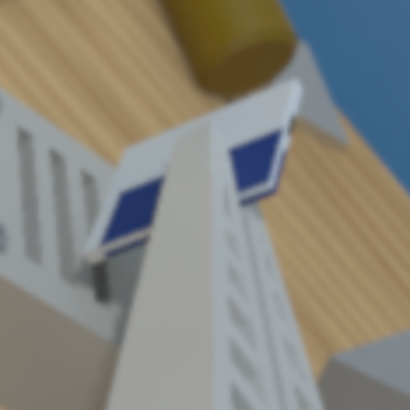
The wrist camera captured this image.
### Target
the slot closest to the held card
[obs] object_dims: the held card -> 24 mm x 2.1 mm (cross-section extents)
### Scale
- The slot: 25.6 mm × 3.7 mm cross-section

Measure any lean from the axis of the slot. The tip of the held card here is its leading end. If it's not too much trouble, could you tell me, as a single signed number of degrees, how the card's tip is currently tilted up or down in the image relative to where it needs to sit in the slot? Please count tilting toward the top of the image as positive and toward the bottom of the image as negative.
+11°
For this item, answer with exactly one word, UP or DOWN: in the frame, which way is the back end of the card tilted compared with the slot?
DOWN
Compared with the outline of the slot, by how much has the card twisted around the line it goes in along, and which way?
Clockwise, 20°.
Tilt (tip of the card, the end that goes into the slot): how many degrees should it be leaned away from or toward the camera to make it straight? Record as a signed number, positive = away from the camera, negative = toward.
-6°
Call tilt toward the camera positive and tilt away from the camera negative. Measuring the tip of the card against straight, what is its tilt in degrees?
-6°
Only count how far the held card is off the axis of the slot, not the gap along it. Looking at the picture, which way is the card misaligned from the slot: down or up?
Down
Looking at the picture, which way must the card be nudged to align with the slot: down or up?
Up
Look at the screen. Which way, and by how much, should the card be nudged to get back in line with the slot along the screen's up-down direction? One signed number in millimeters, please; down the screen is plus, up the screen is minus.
-2.5 mm
